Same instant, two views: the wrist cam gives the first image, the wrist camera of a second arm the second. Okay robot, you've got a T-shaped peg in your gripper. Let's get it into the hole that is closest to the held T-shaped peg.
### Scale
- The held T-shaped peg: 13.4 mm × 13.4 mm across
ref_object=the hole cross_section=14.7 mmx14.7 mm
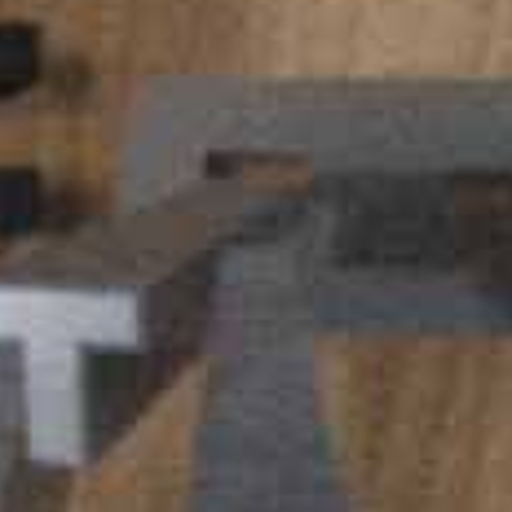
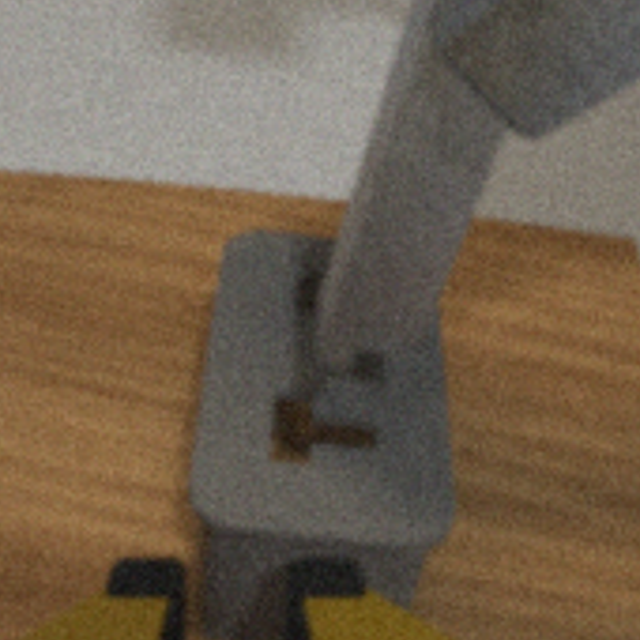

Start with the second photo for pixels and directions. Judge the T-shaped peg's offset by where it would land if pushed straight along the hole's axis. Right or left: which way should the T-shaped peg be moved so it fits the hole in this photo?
left
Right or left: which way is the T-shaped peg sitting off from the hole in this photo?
right
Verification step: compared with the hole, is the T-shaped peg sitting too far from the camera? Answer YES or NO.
YES
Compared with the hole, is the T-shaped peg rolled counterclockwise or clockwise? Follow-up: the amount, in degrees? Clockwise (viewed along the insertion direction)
0.0°
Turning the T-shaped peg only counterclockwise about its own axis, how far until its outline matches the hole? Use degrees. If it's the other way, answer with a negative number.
0.0
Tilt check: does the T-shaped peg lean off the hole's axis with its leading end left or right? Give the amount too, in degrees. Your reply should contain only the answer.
7.3° left
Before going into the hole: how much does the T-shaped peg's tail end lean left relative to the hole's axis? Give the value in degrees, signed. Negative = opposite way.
-7.3
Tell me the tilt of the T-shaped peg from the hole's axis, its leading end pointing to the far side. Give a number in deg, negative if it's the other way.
1.3
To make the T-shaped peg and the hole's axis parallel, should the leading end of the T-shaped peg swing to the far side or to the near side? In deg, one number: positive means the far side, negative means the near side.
-1.3
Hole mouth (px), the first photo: (255, 204)
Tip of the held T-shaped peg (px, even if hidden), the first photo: (254, 232)
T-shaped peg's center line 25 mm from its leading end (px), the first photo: (211, 264)
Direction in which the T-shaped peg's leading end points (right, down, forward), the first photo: [0.09, 0.01, 1.00]
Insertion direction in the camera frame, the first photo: [0.06, 0.13, 0.99]
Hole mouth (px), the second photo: (324, 429)
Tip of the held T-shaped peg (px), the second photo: (365, 341)
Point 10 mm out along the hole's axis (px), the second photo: (333, 377)
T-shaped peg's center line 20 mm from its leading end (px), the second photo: (407, 224)
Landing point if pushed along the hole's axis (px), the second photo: (350, 421)
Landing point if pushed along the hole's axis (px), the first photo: (271, 230)
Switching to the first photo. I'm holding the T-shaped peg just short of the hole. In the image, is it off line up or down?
down
